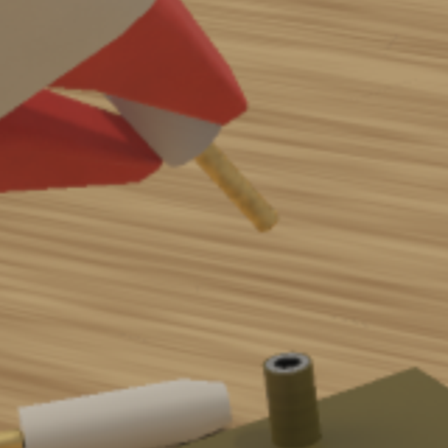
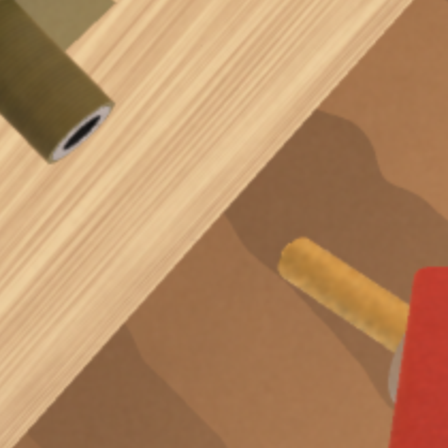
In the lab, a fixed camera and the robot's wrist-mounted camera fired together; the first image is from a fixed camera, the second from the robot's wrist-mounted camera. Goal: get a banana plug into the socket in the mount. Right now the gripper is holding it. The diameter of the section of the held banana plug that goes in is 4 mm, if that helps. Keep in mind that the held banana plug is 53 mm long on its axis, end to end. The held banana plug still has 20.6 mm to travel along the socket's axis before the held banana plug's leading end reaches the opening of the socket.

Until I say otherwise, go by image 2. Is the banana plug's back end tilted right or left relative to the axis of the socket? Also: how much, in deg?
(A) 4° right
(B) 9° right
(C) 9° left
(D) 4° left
B
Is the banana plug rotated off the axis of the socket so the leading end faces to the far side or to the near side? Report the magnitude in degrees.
Far side, 32°
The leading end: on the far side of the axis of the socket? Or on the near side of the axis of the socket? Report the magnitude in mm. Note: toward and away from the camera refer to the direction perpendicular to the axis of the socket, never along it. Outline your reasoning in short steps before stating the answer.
Image 2: leading end at [291, 255], socket at [81, 132]
Image 1: leading end at [270, 225], socket at [287, 363]
Let g be the gap along the axis, d the offset away from image 2's camera, and s the offset to the right in image 2
s ≈ 5.5 mm
In image 2 it looks 20.6 mm out along the axis: 0.98 g + 0.2 d = 20.6
In image 1 it looks 0.0 mm across the axis (right is positive): 0.92 d - 0.39 s = 0.0
Solving: g = 20.5 mm, d = 2.3 mm
=> Far side, 2.3 mm
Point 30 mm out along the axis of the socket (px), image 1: [265, 182]
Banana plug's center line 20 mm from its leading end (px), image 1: [186, 131]
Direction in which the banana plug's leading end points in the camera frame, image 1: [0.55, 0.62, 0.55]
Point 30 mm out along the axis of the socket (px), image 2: [319, 375]
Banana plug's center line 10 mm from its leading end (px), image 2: [368, 306]
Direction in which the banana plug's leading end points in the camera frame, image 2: [-0.76, -0.36, 0.54]
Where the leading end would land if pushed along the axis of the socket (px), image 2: [131, 93]
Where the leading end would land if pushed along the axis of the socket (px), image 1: [285, 346]
